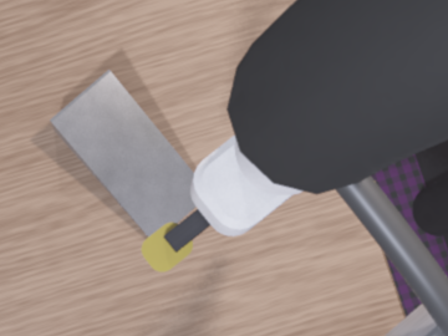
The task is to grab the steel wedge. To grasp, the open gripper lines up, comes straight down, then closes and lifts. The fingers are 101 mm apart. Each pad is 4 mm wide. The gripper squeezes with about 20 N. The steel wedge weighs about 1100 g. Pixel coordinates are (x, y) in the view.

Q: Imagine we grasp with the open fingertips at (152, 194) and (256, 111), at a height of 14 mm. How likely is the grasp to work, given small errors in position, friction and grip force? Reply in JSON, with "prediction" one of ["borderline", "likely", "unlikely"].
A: {"prediction": "unlikely"}
